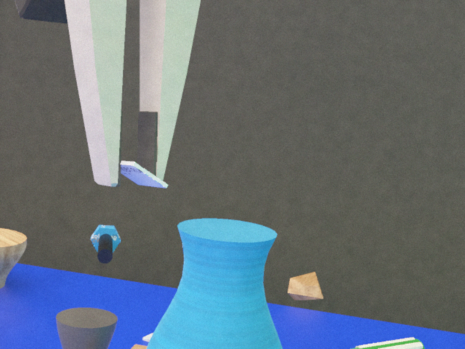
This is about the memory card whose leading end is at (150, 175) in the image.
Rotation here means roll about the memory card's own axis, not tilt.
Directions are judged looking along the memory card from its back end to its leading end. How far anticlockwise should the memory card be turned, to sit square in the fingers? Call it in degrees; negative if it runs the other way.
-31
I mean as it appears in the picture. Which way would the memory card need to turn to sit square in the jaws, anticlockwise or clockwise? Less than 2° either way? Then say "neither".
anticlockwise
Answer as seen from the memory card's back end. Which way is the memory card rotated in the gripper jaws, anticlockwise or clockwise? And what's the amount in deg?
31° anticlockwise
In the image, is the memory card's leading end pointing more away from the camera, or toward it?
toward
